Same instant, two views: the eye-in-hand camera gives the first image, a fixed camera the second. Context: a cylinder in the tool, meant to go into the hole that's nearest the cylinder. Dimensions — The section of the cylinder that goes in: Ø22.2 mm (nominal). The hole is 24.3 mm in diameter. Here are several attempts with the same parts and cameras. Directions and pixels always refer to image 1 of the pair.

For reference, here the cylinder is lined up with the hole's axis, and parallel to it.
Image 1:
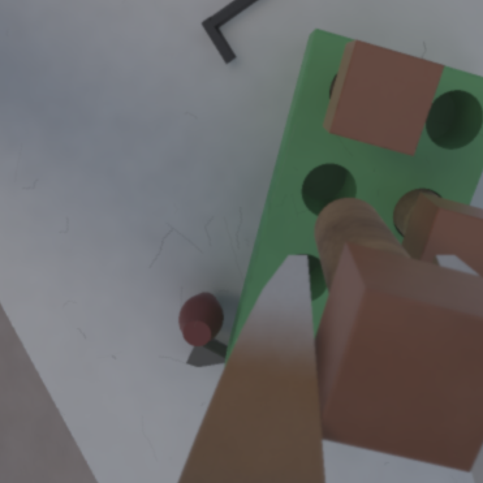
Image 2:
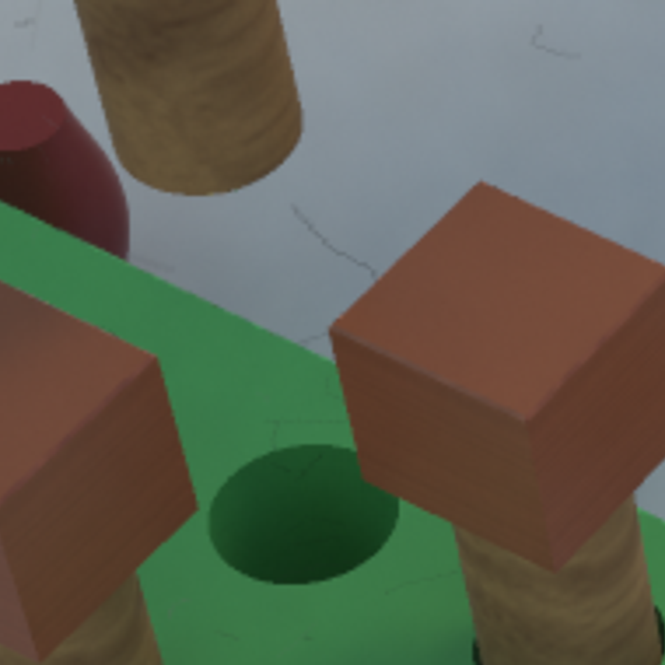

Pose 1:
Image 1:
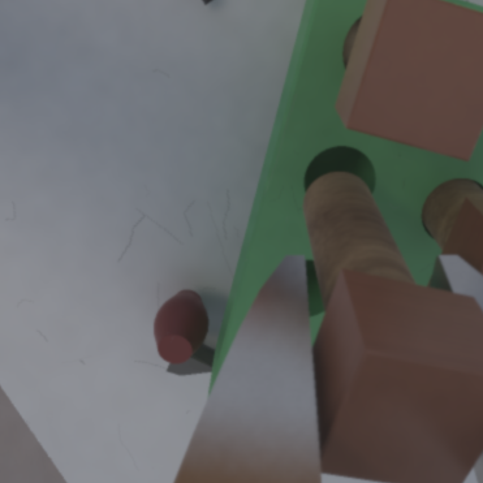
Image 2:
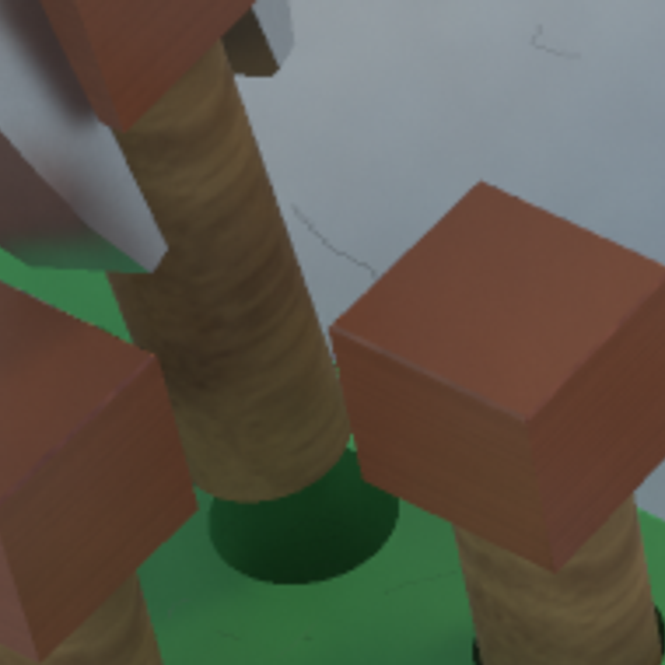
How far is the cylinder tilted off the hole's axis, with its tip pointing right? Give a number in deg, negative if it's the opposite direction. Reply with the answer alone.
-1
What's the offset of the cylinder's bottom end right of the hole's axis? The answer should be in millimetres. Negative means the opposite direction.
-3
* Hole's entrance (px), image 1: (339, 181)

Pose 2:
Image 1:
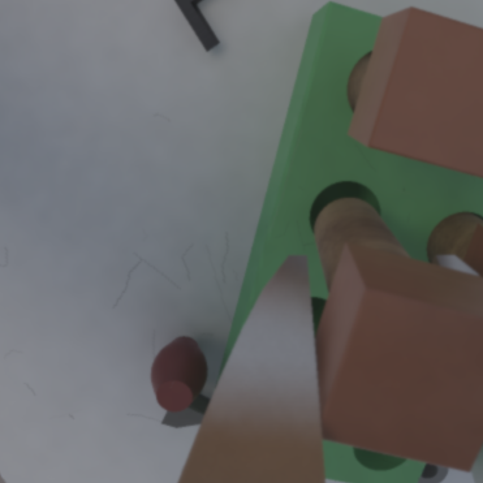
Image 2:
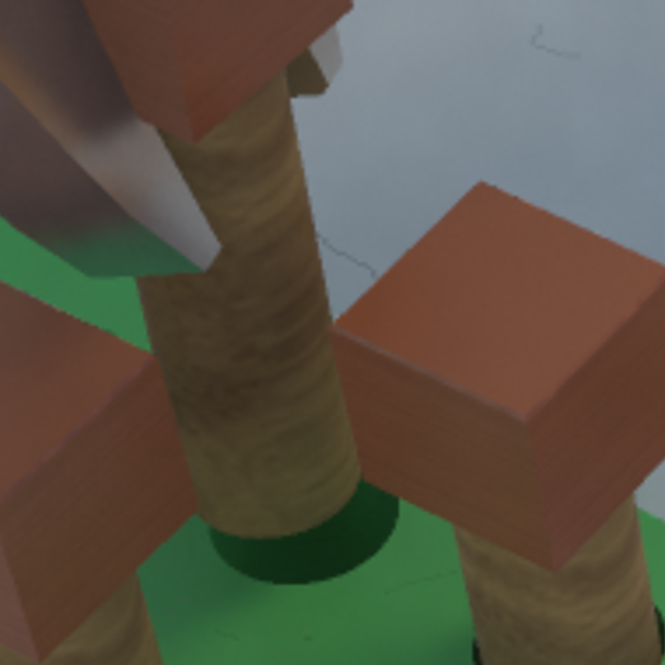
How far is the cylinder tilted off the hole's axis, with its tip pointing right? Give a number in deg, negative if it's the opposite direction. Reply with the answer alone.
3
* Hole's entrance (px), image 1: (345, 216)

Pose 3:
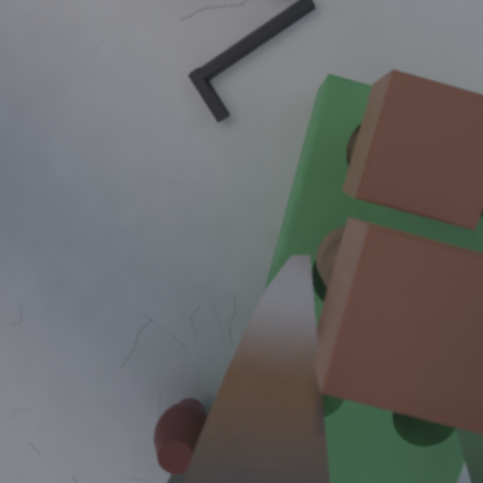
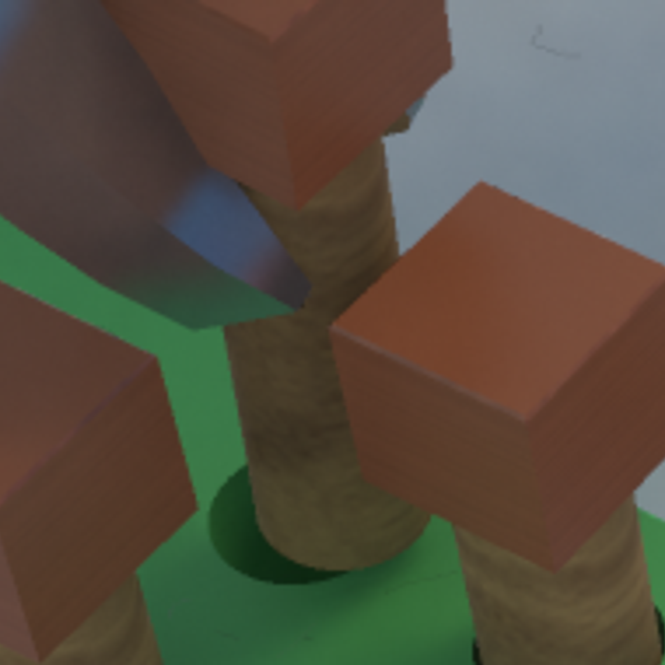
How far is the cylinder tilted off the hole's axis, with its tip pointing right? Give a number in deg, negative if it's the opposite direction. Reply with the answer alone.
0
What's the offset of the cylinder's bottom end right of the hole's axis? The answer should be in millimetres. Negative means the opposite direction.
0
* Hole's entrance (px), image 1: (346, 275)
